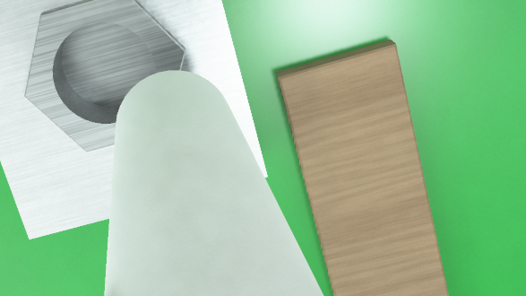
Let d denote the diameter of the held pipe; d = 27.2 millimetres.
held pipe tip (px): (174, 128)
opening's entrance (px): (104, 73)
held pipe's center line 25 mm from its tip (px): (180, 157)
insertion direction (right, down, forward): [0.01, -0.34, 0.94]
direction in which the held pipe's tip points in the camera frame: [-0.05, -0.30, 0.95]
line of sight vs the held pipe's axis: 14°
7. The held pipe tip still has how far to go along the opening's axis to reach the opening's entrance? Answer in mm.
Can't tell exactly from nearly end-on: roughly 17 to 42 mm. A side view would settle it.
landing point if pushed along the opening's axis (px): (175, 93)
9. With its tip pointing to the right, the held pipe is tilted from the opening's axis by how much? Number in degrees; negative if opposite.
-3
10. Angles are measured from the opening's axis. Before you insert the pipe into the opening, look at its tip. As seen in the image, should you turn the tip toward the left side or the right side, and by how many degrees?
The right side, 3 degrees
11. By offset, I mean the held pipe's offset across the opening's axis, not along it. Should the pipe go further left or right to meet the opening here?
left
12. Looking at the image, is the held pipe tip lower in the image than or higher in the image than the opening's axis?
lower
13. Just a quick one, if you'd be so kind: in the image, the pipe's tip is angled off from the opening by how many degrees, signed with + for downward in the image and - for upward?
+2°
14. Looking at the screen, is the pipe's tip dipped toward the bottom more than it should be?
Yes
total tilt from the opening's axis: 4°
